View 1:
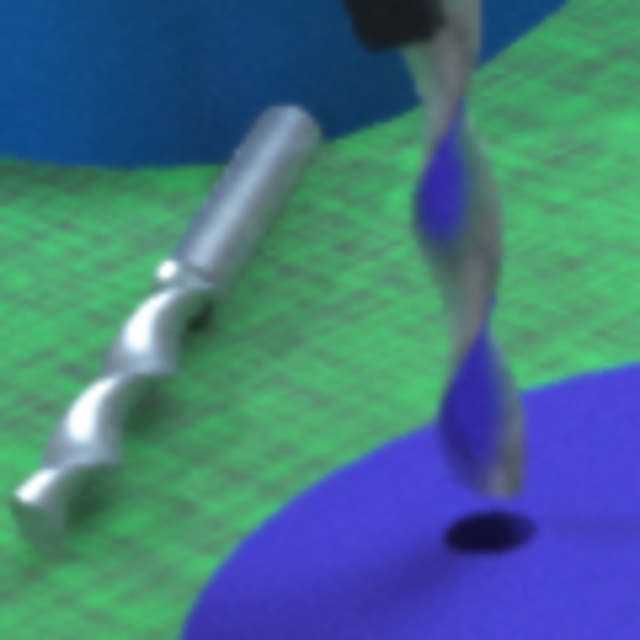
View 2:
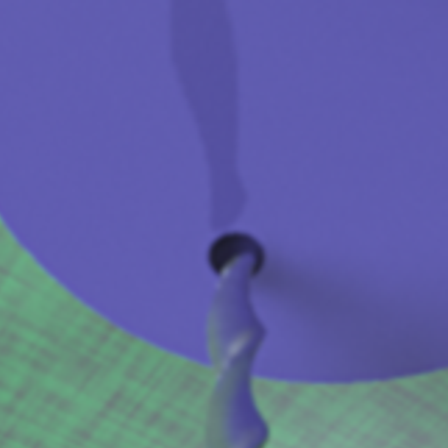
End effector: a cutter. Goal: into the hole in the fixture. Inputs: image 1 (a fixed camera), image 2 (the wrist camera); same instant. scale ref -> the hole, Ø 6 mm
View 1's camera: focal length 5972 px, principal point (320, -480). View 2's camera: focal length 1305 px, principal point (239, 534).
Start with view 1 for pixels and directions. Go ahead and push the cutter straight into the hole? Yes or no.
Yes. It's lined up and straight, so slide it straight in.
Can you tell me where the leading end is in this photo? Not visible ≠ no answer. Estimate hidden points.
(486, 483)
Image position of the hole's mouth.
(489, 532)
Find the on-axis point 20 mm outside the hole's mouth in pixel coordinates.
(458, 239)
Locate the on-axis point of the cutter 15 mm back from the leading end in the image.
(461, 264)
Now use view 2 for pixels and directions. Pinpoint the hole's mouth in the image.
(236, 256)
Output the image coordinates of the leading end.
(236, 274)
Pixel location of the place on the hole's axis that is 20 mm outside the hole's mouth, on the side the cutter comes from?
(235, 378)
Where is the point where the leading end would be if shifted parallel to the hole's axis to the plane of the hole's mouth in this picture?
(236, 255)
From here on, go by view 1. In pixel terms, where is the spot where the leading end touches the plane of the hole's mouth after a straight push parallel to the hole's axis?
(491, 532)
